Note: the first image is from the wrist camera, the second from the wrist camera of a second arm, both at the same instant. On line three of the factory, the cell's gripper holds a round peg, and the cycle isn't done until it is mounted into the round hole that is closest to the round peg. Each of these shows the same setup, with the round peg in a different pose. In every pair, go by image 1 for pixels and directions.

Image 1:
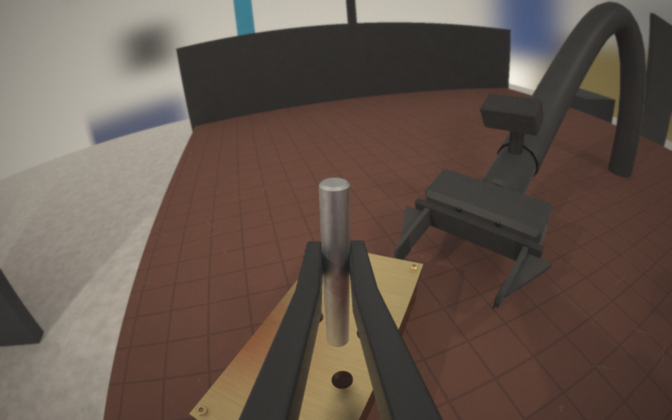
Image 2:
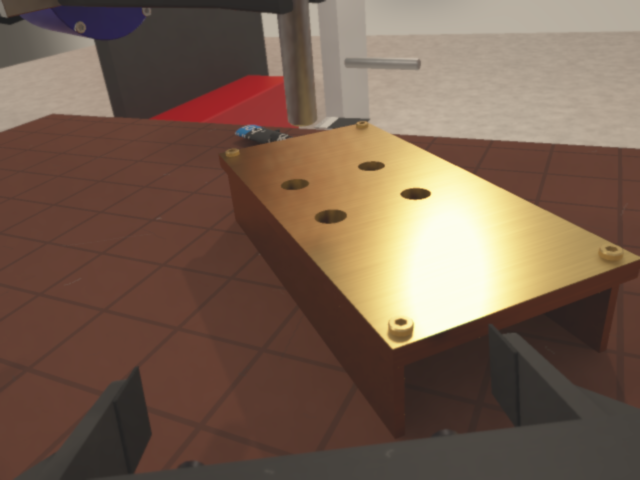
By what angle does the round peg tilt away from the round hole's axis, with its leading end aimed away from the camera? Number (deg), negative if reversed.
-4
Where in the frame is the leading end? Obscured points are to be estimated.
(337,339)
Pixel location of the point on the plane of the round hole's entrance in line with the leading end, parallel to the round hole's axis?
(341,368)
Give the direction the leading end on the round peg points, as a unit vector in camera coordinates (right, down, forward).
[0.02, 0.90, 0.44]

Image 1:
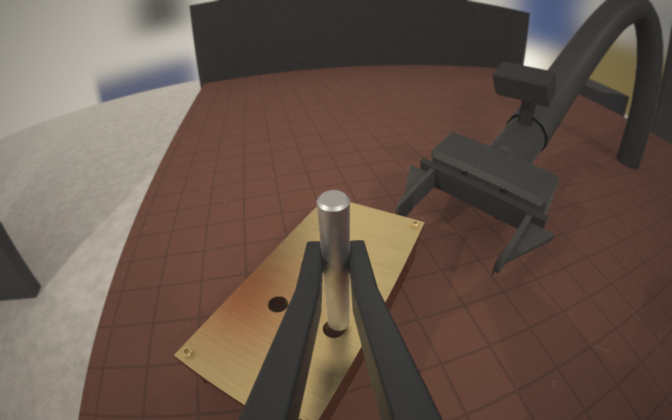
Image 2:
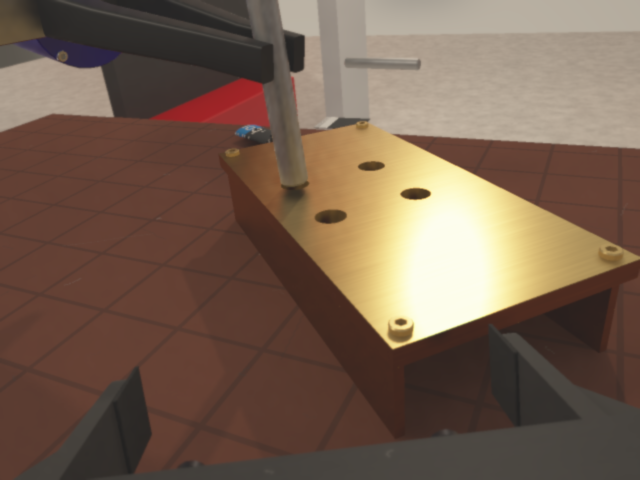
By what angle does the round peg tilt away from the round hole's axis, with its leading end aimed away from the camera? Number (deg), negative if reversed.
+5
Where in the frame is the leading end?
(338,322)
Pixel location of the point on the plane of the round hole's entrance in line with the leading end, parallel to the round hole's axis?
(338,324)
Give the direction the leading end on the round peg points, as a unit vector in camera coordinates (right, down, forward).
[0.03, 0.76, 0.65]

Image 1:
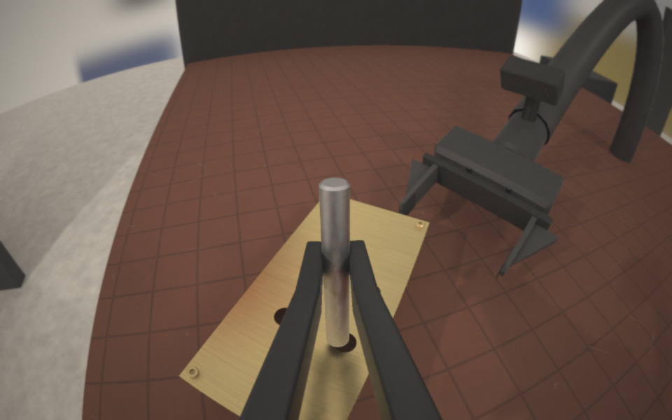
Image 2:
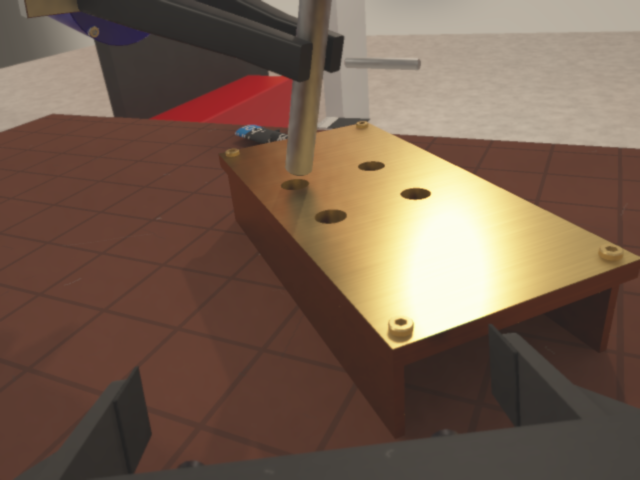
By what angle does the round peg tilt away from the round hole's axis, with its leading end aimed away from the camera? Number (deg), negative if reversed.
-13
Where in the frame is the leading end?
(337,339)
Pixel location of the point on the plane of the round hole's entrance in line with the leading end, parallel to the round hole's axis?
(337,344)
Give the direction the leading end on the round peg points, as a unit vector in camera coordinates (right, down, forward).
[0.02, 0.90, 0.44]

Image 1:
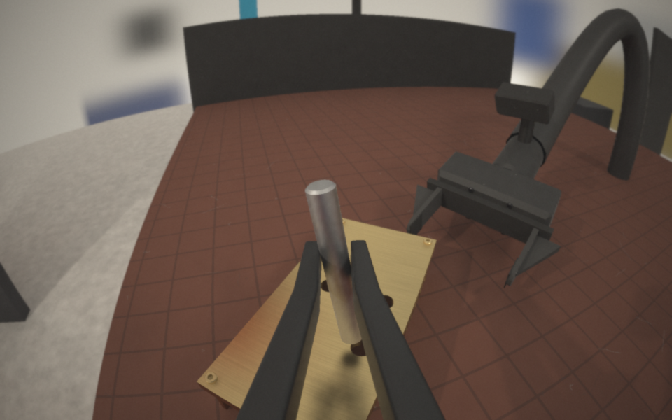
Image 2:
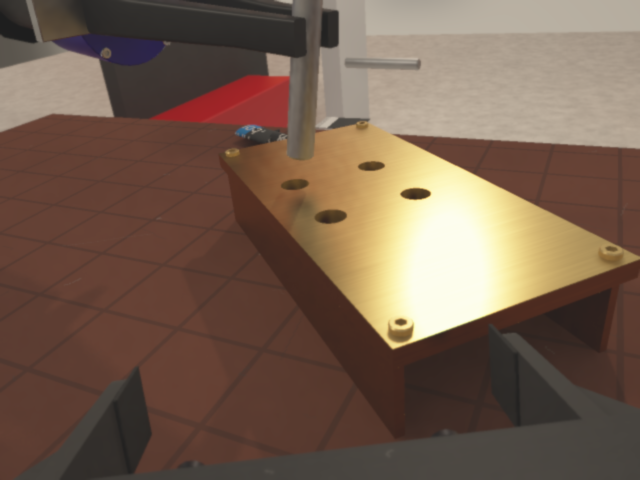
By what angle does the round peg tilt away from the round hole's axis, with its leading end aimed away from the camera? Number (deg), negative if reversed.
-3
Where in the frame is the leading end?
(352,336)
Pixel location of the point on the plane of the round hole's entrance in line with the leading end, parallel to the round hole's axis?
(351,348)
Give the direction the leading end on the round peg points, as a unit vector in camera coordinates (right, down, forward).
[0.17, 0.87, 0.46]
